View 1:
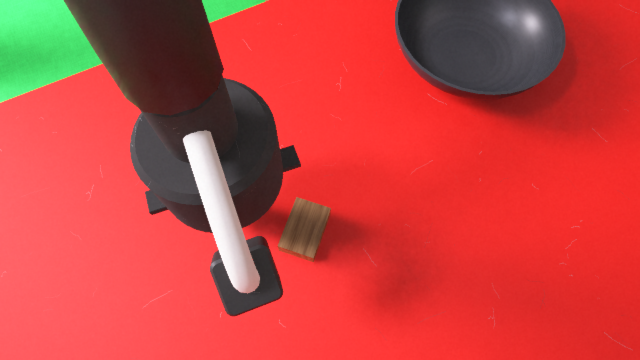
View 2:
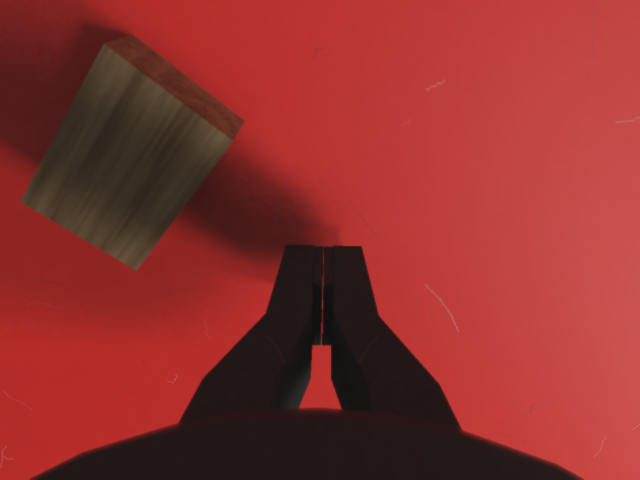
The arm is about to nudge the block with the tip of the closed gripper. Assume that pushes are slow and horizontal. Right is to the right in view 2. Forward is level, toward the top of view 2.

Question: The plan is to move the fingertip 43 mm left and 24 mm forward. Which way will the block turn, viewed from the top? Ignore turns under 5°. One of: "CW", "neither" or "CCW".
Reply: CW

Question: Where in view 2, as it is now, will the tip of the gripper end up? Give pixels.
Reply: [154, 198]

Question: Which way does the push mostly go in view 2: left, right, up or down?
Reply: left

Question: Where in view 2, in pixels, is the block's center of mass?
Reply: [134, 160]

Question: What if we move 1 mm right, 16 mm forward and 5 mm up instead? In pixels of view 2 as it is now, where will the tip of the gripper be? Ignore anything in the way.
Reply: [325, 236]

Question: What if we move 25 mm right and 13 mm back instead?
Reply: [408, 312]

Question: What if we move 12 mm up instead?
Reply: [322, 302]
